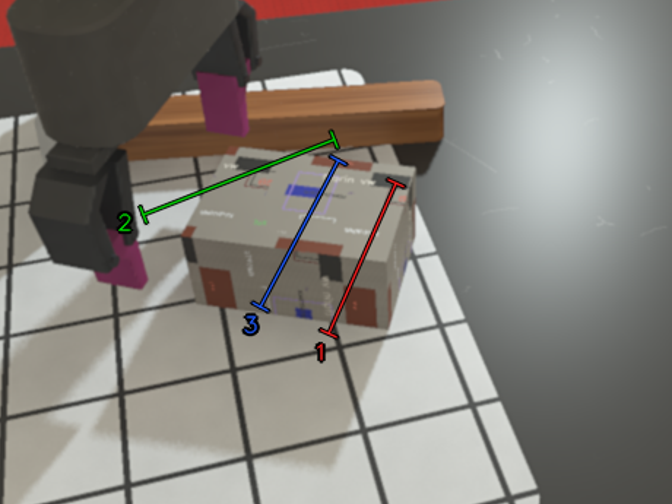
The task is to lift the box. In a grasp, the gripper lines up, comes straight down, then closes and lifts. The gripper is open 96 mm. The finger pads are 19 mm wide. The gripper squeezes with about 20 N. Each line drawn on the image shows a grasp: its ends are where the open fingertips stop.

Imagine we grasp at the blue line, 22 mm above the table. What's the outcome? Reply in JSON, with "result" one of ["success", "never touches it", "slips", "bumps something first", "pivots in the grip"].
{"result": "success"}
